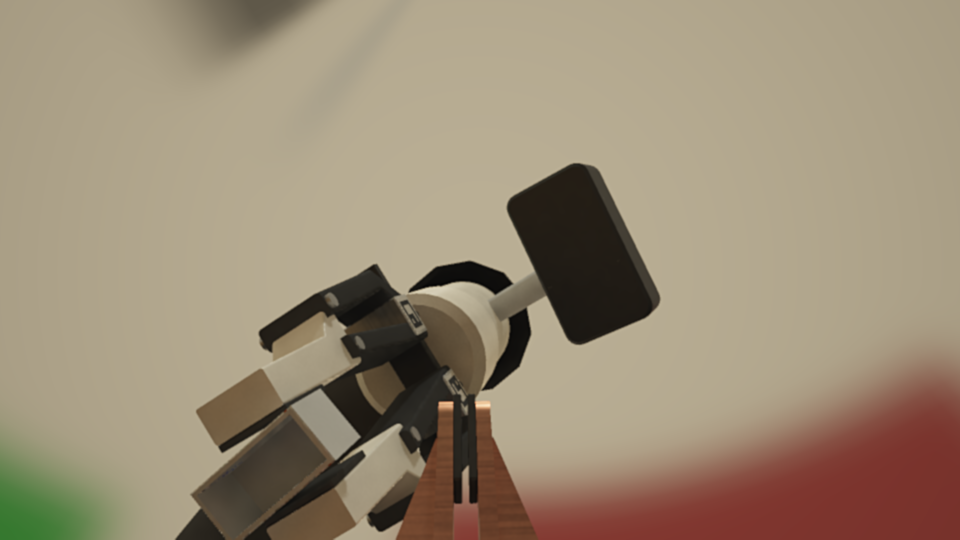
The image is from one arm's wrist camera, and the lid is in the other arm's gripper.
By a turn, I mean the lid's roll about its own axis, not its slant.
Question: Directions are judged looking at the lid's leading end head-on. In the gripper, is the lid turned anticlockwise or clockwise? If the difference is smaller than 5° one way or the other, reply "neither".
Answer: Anticlockwise
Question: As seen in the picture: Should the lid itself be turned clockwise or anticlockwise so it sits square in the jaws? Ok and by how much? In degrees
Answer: 9° clockwise
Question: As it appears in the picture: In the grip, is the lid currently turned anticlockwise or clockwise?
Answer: Anticlockwise
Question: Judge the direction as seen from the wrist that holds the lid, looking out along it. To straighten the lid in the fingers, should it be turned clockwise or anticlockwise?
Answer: Anticlockwise
